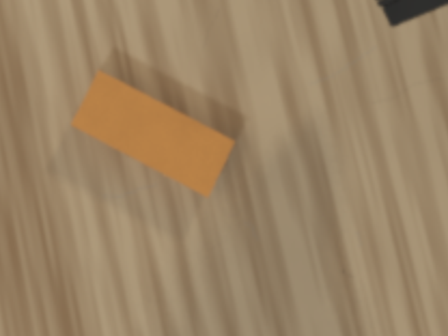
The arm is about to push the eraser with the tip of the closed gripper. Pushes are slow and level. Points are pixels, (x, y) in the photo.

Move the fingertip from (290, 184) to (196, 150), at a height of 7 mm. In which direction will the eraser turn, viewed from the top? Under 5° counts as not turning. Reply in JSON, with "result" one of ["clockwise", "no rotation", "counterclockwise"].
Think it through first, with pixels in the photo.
In the photo, it goes mostly left.
The center of mass is at (151, 133).
The push's line passes through the center of mass.
Pushing left, through the center of mass, slides it with almost no turn.
Answer: {"result": "no rotation"}
